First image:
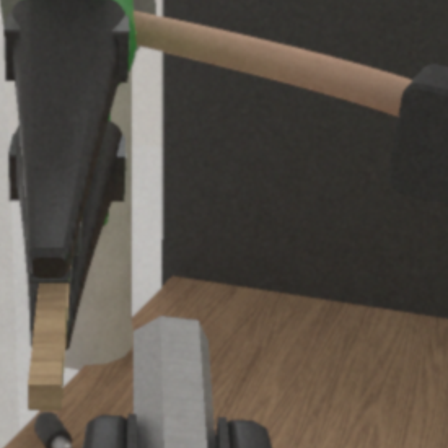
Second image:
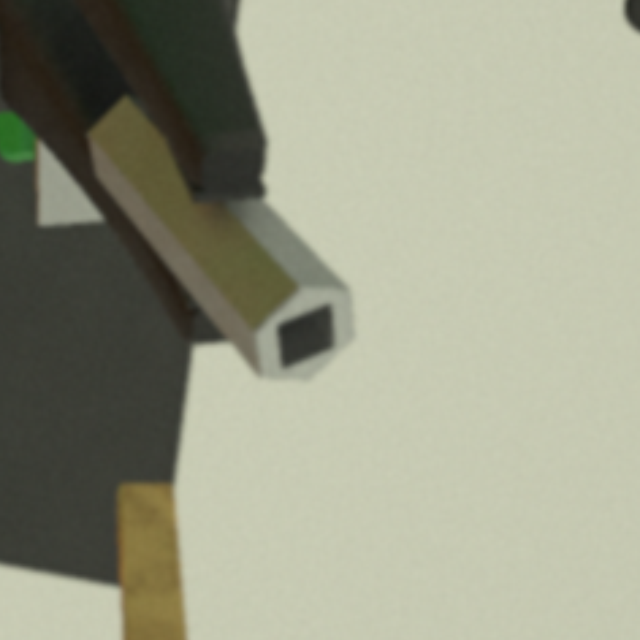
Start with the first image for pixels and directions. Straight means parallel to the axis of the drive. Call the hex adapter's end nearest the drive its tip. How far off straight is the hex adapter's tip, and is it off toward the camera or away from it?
22°, toward the camera
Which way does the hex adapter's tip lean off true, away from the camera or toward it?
Toward
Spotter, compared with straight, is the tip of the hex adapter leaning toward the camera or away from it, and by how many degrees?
Toward the camera, 22°
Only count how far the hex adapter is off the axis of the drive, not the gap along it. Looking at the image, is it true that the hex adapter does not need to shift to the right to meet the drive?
Yes
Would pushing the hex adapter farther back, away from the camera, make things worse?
No
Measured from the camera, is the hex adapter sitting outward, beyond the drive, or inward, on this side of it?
Inward
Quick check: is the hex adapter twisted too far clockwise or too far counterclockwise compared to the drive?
clockwise
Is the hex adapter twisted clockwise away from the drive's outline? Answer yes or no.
Yes
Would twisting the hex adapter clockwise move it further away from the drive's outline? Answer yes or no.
Yes
